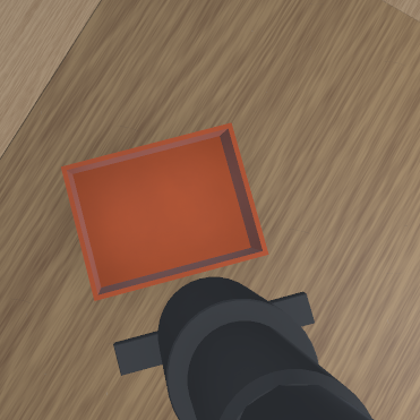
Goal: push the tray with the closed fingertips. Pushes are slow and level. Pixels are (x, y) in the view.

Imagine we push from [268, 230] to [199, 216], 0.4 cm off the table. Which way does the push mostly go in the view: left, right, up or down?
left

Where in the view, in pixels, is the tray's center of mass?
[161, 210]

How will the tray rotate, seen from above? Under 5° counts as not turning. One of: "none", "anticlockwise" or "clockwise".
none
